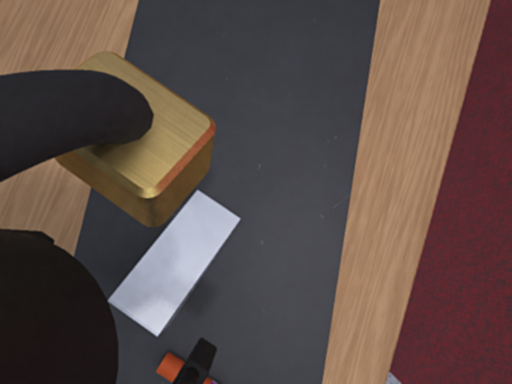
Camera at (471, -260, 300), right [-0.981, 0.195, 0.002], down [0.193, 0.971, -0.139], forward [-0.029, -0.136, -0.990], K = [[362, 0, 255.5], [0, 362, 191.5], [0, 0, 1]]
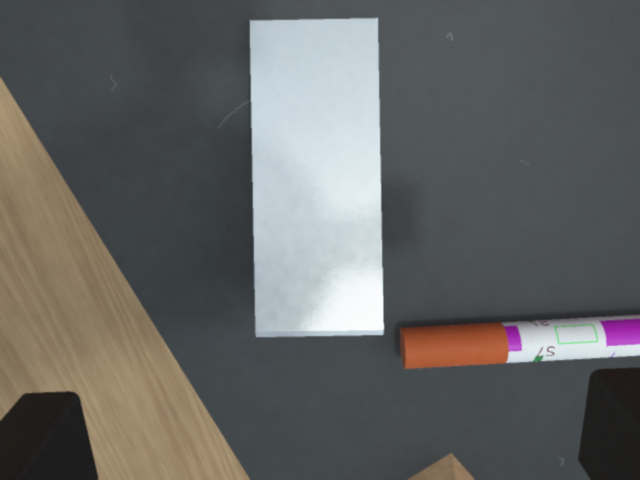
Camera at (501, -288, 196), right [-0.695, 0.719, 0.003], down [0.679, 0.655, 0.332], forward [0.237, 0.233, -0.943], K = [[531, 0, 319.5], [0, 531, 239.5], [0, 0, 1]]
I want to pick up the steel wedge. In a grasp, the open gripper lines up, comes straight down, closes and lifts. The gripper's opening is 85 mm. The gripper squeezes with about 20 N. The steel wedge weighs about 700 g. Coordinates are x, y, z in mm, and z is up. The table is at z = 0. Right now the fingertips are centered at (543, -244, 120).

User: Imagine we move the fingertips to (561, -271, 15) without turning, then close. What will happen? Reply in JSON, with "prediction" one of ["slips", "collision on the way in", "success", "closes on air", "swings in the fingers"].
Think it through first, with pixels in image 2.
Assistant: Open fingertips: (117, 222) and (355, 211)
Their height above the table: 15 mm
Way in: a finger hits the steel wedge at (363, 249).
Answer: {"prediction": "collision on the way in"}
